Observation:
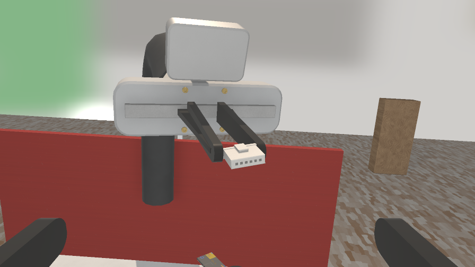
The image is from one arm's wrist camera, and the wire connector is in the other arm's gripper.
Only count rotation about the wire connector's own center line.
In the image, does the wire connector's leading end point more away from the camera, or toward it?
toward

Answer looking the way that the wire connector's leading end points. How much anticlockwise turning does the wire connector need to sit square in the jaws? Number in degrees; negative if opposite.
+7
